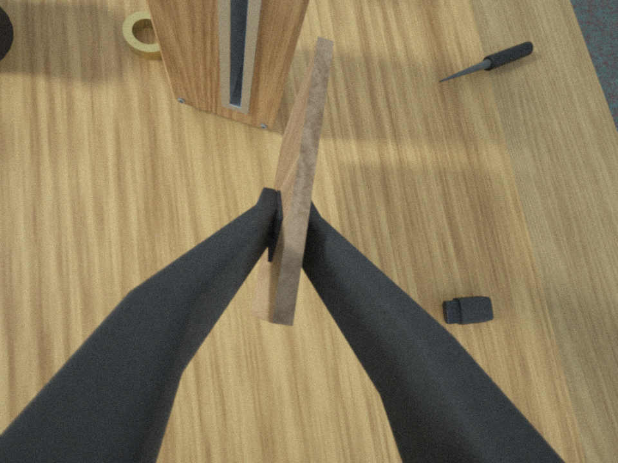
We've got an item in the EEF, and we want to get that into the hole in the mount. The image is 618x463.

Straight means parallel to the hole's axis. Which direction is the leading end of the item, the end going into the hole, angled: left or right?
left

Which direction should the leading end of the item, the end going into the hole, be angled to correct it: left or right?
right

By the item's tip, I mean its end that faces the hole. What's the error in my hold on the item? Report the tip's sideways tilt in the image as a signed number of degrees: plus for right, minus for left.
-3°

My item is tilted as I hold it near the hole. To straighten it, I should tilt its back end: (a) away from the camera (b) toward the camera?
a

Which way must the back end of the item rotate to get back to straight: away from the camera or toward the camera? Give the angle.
Away from the camera, 4°

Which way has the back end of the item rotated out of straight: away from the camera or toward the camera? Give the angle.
Toward the camera, 4°

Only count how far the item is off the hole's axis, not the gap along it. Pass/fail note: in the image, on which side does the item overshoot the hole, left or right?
Right

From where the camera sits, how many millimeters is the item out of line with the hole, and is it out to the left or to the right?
30.6 mm, to the right
